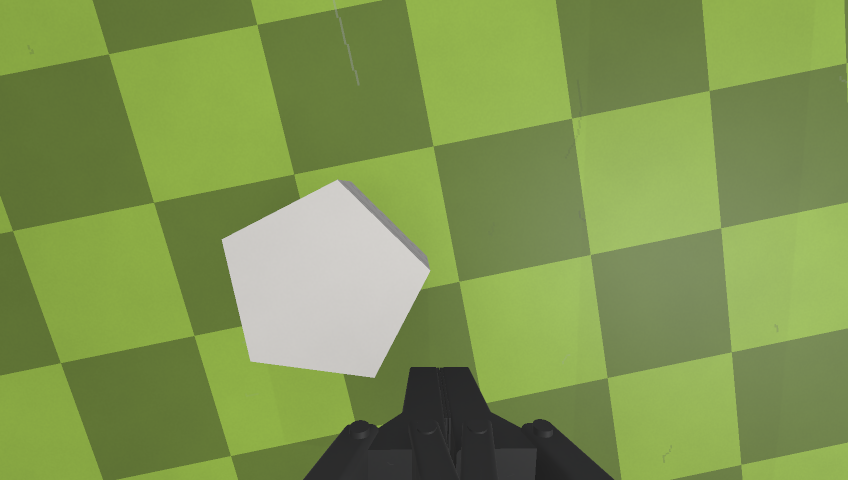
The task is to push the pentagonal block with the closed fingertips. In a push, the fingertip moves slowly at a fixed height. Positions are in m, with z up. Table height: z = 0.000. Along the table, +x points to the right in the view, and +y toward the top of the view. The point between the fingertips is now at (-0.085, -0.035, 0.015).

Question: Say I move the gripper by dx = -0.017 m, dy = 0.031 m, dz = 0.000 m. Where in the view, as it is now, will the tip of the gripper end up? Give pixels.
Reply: (384, 305)

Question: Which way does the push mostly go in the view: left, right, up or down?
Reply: up

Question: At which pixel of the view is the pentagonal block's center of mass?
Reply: (332, 278)

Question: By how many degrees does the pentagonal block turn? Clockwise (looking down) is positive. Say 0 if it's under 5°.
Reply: -14

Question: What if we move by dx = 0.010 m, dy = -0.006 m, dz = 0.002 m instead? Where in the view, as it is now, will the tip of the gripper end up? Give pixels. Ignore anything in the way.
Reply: (469, 415)

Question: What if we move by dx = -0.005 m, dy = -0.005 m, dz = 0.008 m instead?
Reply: (424, 427)
